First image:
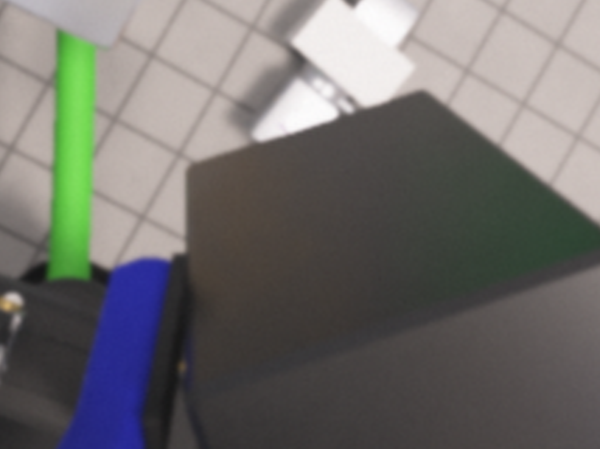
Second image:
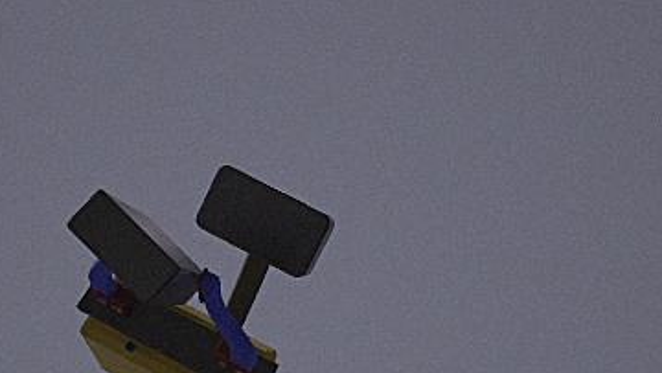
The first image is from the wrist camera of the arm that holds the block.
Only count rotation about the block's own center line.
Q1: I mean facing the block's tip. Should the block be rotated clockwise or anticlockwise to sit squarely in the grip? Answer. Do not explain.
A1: Anticlockwise
